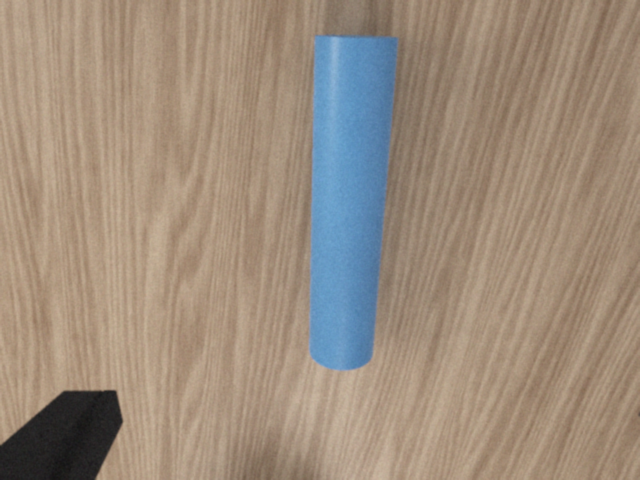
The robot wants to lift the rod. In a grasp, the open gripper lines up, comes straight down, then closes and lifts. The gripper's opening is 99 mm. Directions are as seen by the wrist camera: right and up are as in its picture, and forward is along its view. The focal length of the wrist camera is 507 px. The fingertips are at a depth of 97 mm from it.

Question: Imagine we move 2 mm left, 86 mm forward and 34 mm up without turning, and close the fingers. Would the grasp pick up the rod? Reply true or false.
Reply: false

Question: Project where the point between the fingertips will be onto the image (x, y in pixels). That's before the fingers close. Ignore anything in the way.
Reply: (346, 231)

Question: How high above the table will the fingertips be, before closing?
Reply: 25 mm
